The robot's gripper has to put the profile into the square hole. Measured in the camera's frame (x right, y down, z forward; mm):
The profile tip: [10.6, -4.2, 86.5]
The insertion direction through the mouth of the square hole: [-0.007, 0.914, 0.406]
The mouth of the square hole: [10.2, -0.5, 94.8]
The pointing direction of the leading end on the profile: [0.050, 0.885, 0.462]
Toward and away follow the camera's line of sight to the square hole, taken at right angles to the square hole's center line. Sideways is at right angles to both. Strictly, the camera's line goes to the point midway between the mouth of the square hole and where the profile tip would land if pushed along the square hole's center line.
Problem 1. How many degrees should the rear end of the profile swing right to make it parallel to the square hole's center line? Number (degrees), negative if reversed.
2.8

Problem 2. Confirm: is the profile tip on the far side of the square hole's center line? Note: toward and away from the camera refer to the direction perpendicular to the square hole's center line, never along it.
no

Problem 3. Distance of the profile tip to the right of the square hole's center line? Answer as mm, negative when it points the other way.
1

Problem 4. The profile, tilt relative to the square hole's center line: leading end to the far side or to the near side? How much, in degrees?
far side, 4.0°
